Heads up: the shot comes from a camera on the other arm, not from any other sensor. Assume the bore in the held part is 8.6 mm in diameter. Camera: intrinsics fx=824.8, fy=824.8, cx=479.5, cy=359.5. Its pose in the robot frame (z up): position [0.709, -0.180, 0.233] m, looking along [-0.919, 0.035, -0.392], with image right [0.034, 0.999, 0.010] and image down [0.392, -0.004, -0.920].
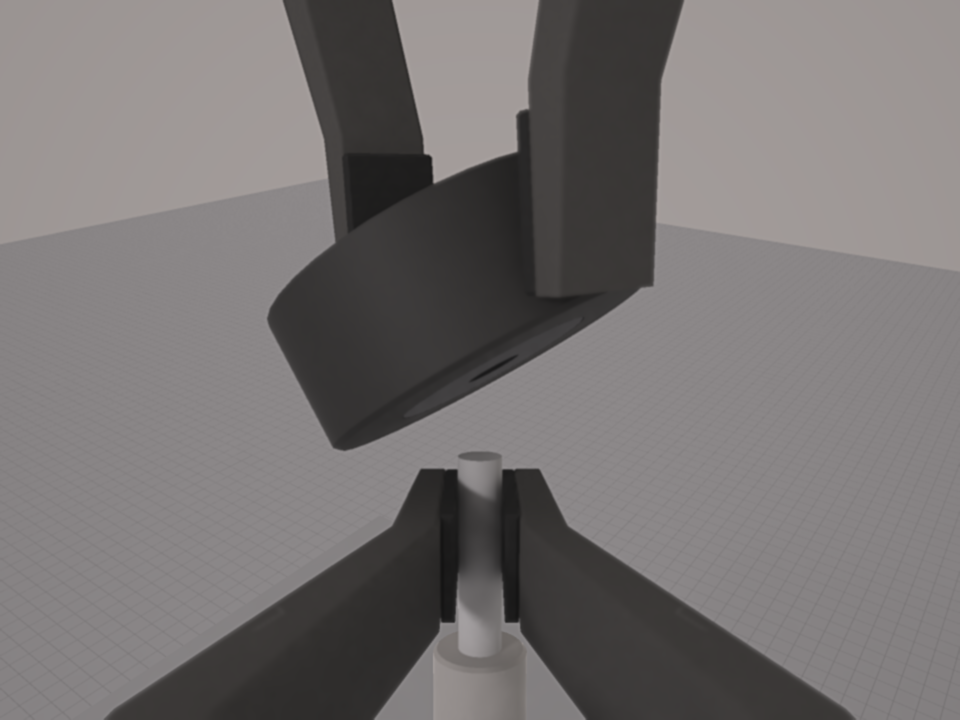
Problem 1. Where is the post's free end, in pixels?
(480, 456)

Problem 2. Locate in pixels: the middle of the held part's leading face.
(493, 368)

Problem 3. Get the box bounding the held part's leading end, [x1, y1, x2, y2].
[336, 278, 648, 453]

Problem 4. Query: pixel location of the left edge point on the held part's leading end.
(338, 453)

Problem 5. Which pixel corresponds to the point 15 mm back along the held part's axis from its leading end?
(445, 281)

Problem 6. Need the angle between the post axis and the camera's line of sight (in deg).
77

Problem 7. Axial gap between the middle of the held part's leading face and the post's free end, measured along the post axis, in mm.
14 mm

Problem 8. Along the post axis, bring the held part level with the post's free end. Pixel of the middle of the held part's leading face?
(493, 460)

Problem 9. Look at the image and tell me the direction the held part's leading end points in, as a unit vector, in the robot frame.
[0.45, 0.47, -0.76]

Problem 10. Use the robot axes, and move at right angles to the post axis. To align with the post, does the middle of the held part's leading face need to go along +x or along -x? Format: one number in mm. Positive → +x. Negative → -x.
-3

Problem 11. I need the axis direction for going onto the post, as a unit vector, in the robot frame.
[0.29, 0.00, -0.96]

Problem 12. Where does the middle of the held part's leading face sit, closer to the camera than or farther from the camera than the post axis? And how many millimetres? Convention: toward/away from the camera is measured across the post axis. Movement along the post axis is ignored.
3 mm closer

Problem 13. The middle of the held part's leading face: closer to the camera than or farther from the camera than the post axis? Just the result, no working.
closer

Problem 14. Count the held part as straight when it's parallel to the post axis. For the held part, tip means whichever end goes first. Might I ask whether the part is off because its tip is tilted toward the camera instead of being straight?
Yes

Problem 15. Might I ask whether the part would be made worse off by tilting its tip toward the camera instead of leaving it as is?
Yes

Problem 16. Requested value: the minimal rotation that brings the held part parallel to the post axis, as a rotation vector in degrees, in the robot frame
[-27, 13, -8]

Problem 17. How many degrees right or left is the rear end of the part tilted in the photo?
29° left.

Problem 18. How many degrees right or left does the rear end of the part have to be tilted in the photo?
29° right.
